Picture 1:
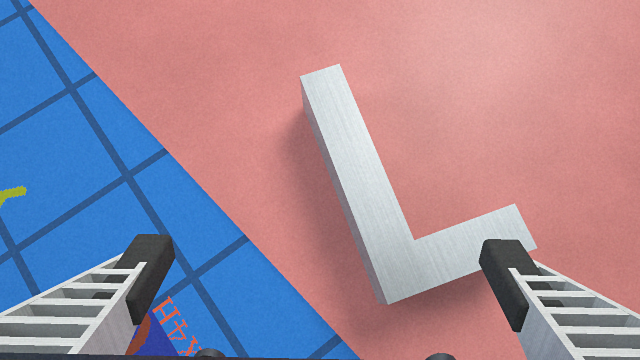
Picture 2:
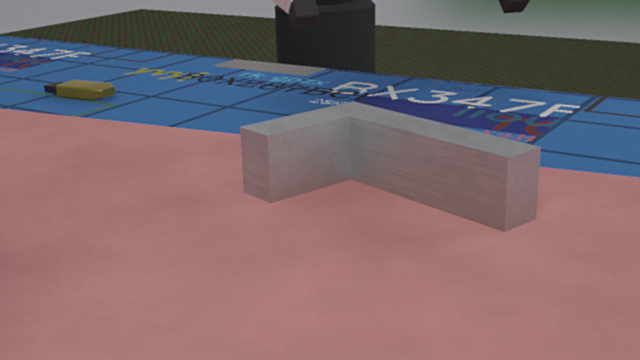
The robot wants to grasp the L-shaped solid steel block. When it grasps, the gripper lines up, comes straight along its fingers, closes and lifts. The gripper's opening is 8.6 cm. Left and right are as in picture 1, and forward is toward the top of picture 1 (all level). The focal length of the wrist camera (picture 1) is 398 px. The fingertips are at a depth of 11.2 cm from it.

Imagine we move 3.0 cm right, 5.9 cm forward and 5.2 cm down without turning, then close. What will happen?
It's held firmly, and lifts cleanly.

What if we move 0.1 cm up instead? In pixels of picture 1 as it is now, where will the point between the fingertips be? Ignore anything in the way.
(326, 248)
